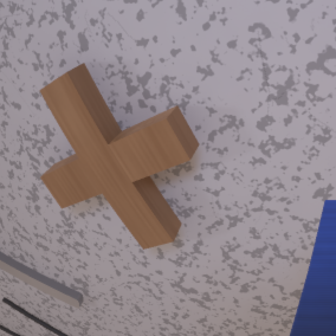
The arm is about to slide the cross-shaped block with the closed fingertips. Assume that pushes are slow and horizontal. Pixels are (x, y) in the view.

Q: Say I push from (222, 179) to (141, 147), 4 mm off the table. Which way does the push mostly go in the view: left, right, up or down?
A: left

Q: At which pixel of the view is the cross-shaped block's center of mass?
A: (111, 162)

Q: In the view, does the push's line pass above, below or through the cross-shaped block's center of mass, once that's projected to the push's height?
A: Above it

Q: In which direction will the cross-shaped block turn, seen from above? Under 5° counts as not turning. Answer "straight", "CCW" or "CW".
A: CCW
